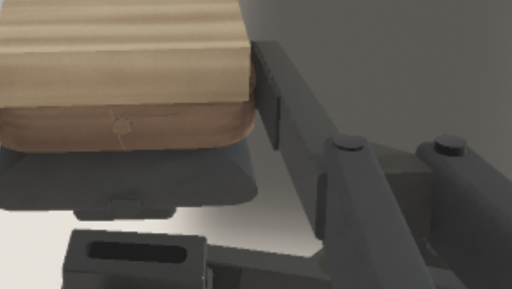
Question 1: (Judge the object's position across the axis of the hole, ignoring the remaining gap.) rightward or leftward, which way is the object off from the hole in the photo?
leftward
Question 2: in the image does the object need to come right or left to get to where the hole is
right
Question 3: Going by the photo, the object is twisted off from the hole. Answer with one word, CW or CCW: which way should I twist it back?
CW
